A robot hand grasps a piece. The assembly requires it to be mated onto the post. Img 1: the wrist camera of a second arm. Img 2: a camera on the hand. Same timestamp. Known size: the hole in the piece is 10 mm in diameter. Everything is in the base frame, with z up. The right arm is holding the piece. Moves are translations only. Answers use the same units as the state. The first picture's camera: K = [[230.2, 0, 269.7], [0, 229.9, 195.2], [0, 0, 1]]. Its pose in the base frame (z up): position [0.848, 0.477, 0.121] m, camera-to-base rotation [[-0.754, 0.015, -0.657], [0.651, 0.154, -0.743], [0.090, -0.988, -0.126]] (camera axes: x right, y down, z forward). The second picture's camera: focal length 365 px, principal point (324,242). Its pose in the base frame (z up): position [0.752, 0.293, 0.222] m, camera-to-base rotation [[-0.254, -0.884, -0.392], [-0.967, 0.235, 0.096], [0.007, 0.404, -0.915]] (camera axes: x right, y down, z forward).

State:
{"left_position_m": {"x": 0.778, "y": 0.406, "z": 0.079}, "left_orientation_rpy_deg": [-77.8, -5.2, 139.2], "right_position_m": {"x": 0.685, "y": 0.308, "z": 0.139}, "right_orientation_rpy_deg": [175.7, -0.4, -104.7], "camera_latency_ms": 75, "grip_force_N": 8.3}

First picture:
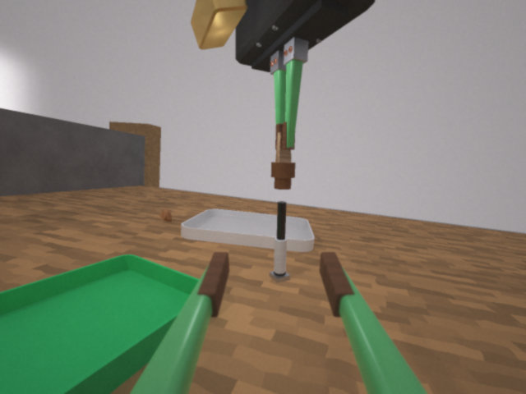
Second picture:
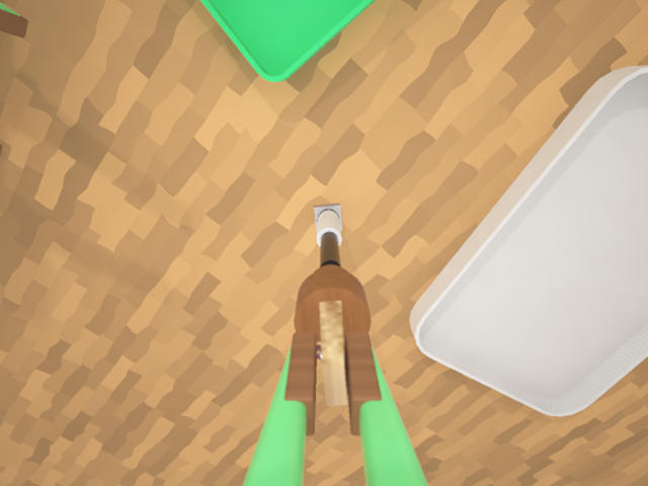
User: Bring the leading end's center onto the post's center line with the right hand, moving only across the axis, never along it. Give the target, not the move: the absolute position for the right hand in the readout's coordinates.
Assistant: {"x": 0.685, "y": 0.308, "z": 0.139}

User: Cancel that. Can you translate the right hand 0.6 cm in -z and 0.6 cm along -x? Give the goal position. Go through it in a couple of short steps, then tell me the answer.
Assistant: Now at {"x": 0.685, "y": 0.308, "z": 0.139}
Move by {"x": -0.006, "y": 0.000, "z": -0.006}
x: 0.685 - 0.006 = 0.679
y: 0.308 + 0.000 = 0.308
z: 0.139 - 0.006 = 0.133
Final answer: {"x": 0.679, "y": 0.308, "z": 0.133}
